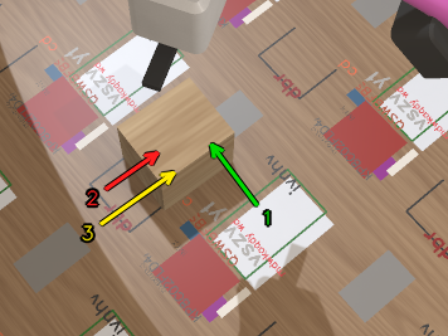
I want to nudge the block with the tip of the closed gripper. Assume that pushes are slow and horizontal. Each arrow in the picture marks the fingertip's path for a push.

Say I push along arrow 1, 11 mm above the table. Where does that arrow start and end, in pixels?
From [256, 204] to [211, 145]

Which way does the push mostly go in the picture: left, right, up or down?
up

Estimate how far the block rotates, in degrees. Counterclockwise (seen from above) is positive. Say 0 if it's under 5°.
27
